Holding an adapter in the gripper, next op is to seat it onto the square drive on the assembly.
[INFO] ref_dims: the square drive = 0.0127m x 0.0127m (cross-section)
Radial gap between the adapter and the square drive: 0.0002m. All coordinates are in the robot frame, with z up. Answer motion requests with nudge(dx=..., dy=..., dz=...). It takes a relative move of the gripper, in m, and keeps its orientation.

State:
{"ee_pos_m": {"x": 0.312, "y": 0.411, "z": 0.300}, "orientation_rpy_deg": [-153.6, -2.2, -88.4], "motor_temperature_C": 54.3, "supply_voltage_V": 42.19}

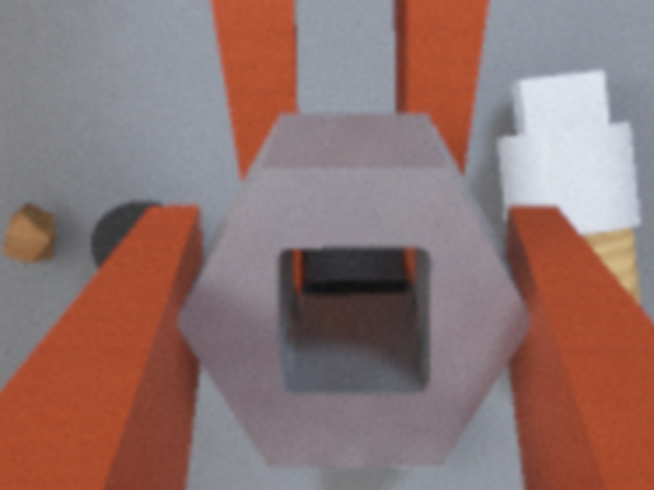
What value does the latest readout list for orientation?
[-153.6, -2.2, -88.4]
